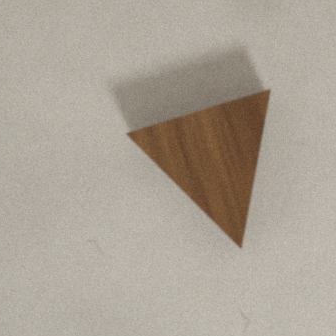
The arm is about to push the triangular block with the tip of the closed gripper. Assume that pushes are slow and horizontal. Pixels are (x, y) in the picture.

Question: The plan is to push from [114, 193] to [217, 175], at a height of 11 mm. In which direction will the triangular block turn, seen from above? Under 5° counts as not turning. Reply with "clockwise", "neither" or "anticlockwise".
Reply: anticlockwise
